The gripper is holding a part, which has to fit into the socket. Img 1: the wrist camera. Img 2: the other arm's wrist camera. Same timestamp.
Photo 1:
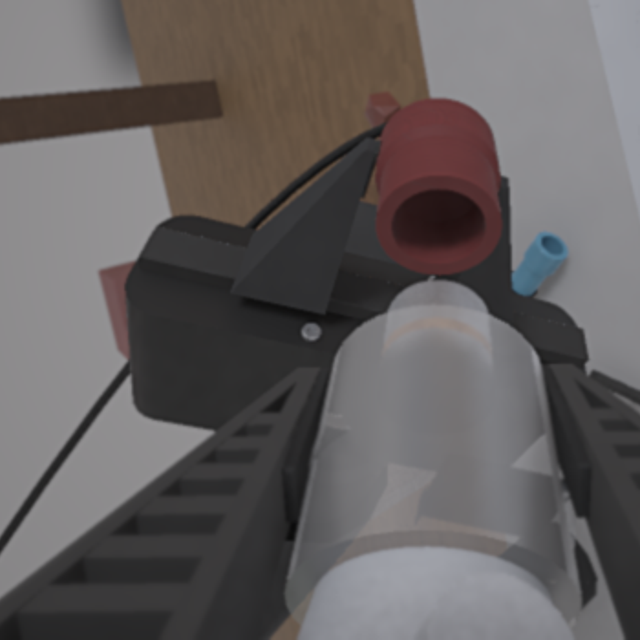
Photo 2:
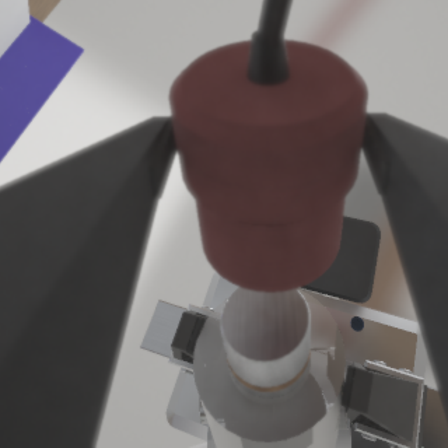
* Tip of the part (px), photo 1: (438, 317)
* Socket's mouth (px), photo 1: (438, 228)
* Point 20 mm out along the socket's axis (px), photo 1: (439, 301)
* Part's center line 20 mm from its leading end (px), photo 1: (436, 414)
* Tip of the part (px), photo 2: (265, 316)
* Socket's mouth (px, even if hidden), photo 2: (270, 230)
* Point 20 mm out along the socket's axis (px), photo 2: (272, 296)
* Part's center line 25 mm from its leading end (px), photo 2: (271, 375)
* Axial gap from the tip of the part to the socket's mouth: 18.8 mm
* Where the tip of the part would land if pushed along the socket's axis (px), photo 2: (263, 253)
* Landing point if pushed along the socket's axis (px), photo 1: (437, 248)
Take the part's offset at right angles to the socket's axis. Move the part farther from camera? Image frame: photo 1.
No
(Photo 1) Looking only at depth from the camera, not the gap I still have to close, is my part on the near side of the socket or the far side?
It's on the far side.
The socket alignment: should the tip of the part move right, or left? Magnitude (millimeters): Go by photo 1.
0.3 mm right
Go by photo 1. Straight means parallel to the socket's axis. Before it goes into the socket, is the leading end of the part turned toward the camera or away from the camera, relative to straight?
away
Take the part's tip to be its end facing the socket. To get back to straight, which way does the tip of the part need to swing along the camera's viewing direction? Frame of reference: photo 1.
Toward the camera
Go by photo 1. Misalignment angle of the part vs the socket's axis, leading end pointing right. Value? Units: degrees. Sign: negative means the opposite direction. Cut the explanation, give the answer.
+1.3
